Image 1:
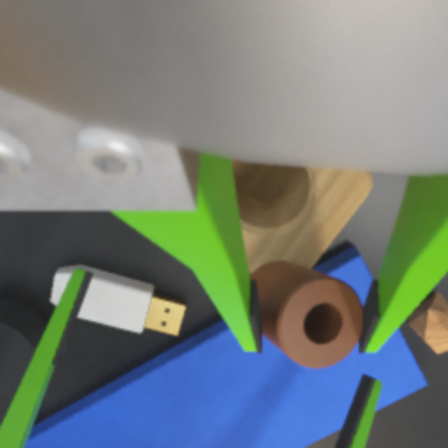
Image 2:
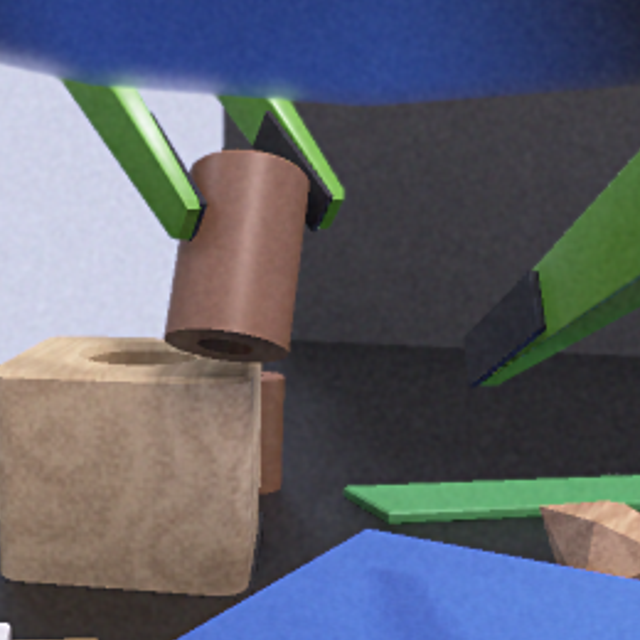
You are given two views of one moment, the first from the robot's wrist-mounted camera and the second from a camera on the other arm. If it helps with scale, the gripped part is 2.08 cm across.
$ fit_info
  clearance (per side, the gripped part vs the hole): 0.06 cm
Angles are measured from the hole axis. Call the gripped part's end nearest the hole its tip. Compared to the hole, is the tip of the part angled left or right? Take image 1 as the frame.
Left.
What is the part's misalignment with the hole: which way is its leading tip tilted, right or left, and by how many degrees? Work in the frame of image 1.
Left, 18 degrees
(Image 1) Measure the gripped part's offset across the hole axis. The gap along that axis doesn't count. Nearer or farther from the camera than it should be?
farther
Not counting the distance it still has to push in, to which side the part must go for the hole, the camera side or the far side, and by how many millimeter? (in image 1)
To the camera side, 28.4 mm.
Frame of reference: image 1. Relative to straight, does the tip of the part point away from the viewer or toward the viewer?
away
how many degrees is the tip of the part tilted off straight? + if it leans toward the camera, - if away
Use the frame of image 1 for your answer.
-18°
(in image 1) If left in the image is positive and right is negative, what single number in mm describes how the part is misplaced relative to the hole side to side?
-2.2 mm
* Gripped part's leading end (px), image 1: (278, 299)
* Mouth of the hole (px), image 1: (266, 189)
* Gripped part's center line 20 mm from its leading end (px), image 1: (305, 314)
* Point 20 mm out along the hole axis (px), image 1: (267, 217)
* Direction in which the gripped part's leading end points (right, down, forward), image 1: [-0.35, -0.25, 0.90]
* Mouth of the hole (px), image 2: (143, 352)
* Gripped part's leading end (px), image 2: (225, 346)
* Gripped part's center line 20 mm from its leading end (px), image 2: (241, 234)
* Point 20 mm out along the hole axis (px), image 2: (142, 249)
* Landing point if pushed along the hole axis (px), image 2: (225, 379)
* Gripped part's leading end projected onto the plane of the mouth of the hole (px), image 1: (278, 289)
